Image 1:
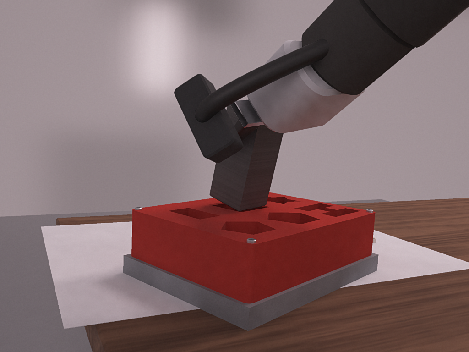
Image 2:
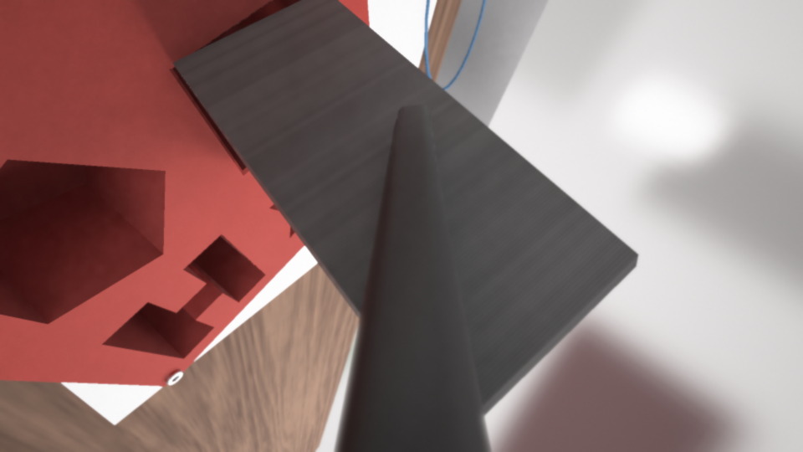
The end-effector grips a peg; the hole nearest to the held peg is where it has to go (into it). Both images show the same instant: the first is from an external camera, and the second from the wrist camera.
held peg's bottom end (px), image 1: (237, 201)
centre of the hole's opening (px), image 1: (239, 205)
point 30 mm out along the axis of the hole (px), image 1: (241, 176)
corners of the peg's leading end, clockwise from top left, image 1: (210, 196), (236, 191), (264, 205), (238, 211)
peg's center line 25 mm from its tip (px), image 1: (242, 177)
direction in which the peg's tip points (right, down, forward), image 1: [-0.20, 0.93, 0.30]
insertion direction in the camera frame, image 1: [-0.05, 0.99, 0.13]
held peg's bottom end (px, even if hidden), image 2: (278, 87)
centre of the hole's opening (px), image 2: (270, 87)
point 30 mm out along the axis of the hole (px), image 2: (345, 137)
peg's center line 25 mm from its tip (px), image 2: (326, 140)
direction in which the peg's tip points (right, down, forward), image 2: [-0.63, -0.70, 0.35]
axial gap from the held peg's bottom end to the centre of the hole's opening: 5.2 mm
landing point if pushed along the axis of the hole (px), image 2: (266, 79)
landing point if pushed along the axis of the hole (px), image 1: (237, 206)
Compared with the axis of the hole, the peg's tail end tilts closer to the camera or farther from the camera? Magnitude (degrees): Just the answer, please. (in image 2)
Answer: 8° closer
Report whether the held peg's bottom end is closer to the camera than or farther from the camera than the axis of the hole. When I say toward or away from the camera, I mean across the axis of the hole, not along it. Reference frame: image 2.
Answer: closer
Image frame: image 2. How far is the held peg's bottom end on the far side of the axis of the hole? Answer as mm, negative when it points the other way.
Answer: -3.0
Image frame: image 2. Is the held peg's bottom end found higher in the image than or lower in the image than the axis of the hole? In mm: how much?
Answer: 1.4 mm higher
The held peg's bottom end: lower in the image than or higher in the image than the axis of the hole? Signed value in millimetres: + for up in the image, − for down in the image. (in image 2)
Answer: 1.4
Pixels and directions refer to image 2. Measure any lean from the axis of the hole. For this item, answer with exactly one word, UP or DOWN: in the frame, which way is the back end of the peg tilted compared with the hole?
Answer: DOWN
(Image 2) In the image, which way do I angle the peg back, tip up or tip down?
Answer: Tip down
